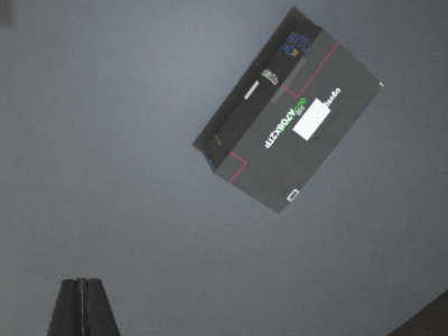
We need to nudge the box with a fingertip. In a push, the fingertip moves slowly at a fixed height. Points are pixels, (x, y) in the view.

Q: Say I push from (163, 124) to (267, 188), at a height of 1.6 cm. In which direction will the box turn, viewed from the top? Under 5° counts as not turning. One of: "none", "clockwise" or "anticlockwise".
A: anticlockwise
